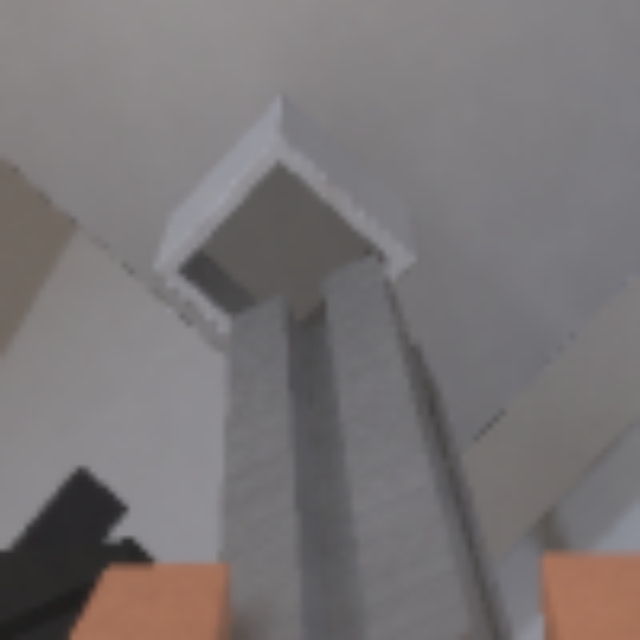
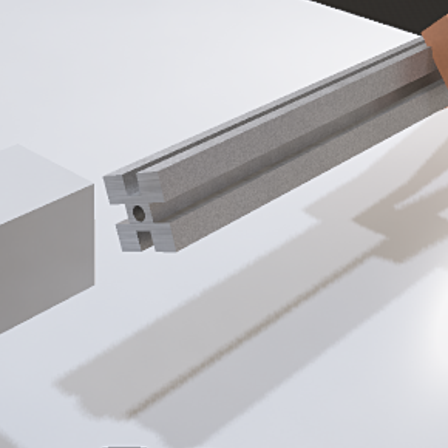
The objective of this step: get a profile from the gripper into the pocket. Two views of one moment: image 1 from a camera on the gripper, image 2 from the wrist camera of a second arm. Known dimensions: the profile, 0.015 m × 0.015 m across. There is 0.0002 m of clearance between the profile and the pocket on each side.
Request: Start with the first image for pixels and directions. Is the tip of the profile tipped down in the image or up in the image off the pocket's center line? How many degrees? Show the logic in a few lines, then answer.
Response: Tip at (336, 356)
50 mm back along its center line: (355, 492)
If it were straight, that would be at (339, 497)
The difference has a component of 4.6 px up in the image
At about 12.68 px/mm, that's 4.6 / 12.68 = 0.4 mm
Its back end leans asin(0.4 / 50) = 0° that way
Final answer: 0°
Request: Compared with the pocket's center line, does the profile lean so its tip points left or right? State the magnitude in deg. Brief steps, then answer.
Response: Tip at (336, 356)
50 mm back along its center line: (355, 492)
If it were straight, that would be at (339, 497)
The difference has a component of 15.8 px right
At about 13.13 px/mm, that's 15.8 / 13.13 = 1.2 mm
Its back end leans asin(1.2 / 50) = 1° that way, so its tip points left
Final answer: 1° left
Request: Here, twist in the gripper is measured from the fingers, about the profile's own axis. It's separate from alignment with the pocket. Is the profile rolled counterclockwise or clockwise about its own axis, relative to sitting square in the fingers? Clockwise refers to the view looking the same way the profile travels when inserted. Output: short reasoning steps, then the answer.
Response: Across its tip, its midline runs from (263, 388) to (408, 323)
Square in the fingers, that would run from (256, 359) to (415, 353)
So it's rolled about 23° counterclockwise
Final answer: Counterclockwise
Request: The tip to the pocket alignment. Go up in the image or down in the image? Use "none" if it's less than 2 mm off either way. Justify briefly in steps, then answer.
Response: Tip at (336, 356), pocket at (284, 266)
Gap along the axis ≈ 19.6 mm
Pushed straight in, it lands at (335, 314)
Its miss has a component of 48.3 px down in the image
Scale that way ≈ 9.74 px/mm
Offset = 48.3 / 9.74 = 5.0 mm
Final answer: Up
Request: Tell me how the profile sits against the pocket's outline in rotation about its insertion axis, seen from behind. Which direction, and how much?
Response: Clockwise, 23 degrees
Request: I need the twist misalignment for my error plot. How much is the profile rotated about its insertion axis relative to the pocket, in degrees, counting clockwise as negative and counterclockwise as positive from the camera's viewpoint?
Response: -23°
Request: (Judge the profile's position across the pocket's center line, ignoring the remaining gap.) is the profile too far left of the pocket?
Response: no
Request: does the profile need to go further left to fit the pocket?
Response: yes
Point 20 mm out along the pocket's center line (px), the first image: (281, 305)
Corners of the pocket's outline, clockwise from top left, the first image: (279, 159), (392, 261), (289, 371), (176, 271)
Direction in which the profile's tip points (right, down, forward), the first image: [-0.03, -0.21, 0.98]
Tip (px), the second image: (138, 213)
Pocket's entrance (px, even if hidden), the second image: (58, 214)
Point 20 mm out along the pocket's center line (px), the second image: (140, 177)
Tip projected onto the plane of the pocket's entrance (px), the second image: (60, 251)
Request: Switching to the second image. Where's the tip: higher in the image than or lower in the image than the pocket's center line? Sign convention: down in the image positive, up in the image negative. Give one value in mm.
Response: 5.8
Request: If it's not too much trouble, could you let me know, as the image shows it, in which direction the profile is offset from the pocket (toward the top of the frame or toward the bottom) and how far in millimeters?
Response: Toward the bottom of the frame, 5.8 mm
